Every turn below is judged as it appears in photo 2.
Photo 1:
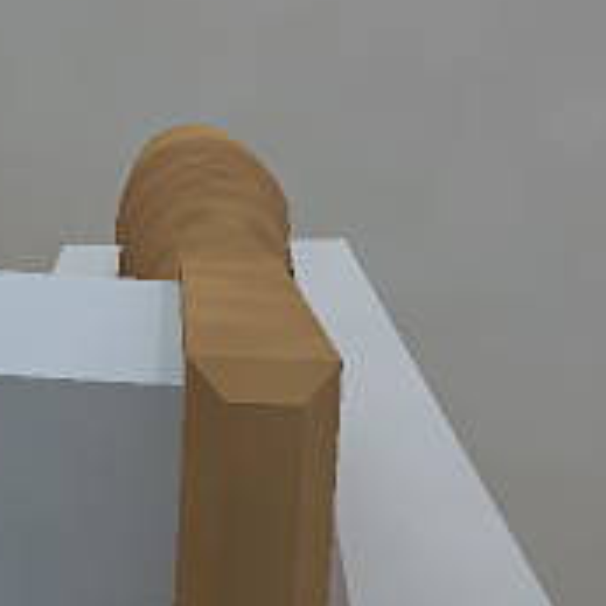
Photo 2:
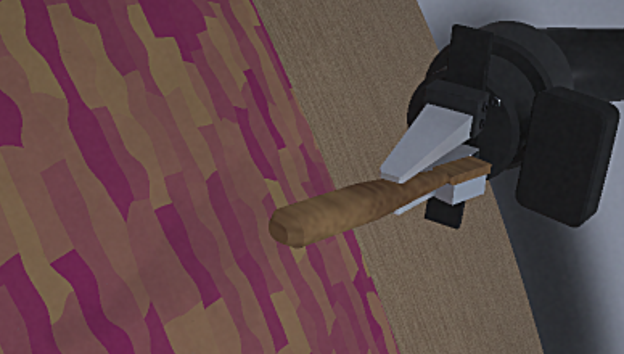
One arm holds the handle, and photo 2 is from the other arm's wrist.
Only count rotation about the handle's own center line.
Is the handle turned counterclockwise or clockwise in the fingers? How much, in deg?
4° counterclockwise
